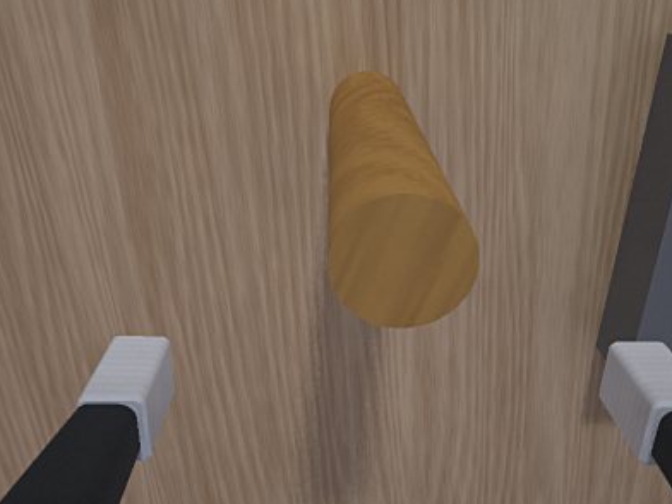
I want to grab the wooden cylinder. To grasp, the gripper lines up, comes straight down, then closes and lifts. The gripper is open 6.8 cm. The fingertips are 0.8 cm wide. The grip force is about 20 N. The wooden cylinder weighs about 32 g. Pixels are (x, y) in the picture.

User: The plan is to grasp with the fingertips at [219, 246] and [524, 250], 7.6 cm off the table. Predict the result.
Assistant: A finger catches its edge, and pushes it aside.
